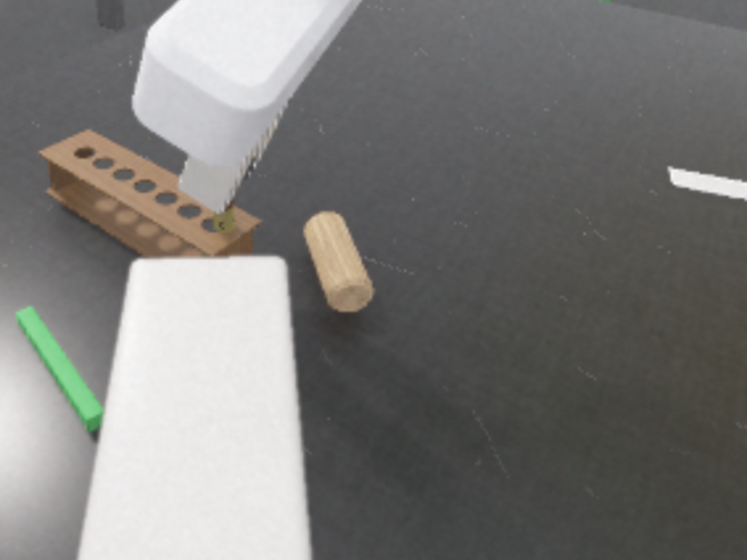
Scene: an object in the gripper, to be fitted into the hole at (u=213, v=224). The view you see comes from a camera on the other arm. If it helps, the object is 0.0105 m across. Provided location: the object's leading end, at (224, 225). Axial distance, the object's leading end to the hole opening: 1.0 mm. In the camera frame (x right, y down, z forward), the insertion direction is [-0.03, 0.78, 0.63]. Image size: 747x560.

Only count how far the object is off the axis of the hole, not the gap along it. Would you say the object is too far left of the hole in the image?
No
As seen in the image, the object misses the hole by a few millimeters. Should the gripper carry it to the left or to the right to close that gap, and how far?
To the left, 5.4 mm
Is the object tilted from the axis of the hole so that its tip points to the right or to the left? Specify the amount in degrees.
Hard to tell from this view: probably between 21° left and 11° right. A closer look or another angle would help.
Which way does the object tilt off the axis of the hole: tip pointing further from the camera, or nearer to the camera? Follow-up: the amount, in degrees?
Can't tell exactly from this view: somewhere between 11° nearer and 25° further. I'd look again from closer, or from another side.
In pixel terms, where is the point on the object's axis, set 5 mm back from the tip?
(224, 218)
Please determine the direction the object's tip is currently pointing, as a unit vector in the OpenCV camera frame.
[0.05, 0.67, 0.74]
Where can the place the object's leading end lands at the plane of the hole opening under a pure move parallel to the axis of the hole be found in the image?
(224, 227)
